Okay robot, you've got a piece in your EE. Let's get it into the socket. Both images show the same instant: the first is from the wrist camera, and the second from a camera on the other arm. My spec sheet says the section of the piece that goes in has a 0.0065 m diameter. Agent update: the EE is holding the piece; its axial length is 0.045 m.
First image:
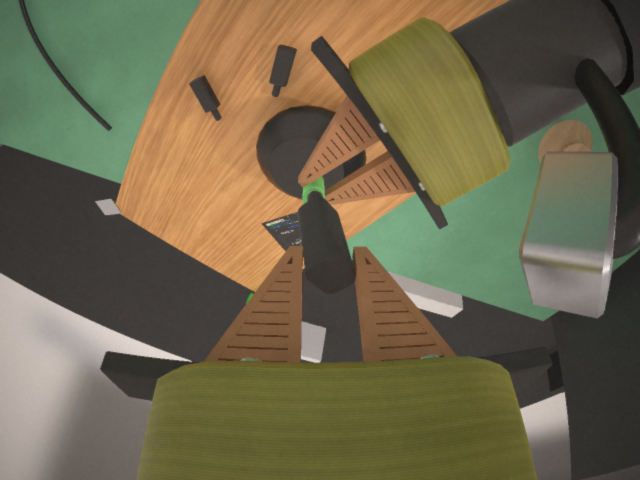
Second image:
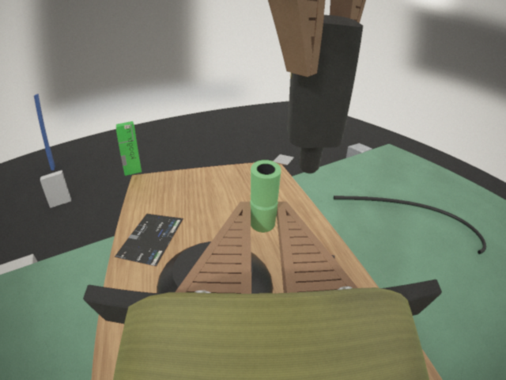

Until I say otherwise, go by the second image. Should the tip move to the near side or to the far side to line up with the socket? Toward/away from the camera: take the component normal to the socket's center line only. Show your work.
The second image: tip at (308, 167), socket at (265, 168)
The first image: tip at (314, 196), socket at (314, 214)
Let g be the gap along the axis, d the offset away from the second image's camera, and s the offset to the right in the second image
s ≈ 14.0 mm
In the second image it looks 1.1 mm out along the axis: 0.8 g + 0.6 d - 0.06 s = 1.1
In the first image it looks 0.3 mm across the axis (right is positive): -0.89 d - 0.45 s = 0.3
Solving: g = 8.0 mm, d = -7.4 mm
So: Far side
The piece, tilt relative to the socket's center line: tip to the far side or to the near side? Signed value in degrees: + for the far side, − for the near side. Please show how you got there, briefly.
If it were straight, the piece would be seen about 55° from end-on
It's seen about 48° from end-on
Its back end leans 55 - 48 = 7° to the near side, so its tip points to the far side
So: 7
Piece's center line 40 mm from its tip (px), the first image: (329, 265)
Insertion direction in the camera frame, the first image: [-0.01, -0.68, 0.74]
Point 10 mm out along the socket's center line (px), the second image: (267, 144)
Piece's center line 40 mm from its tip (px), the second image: (325, 38)
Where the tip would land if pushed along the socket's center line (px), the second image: (305, 187)
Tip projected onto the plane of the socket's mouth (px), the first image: (314, 185)
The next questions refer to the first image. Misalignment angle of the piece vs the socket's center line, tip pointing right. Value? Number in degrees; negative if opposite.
-6
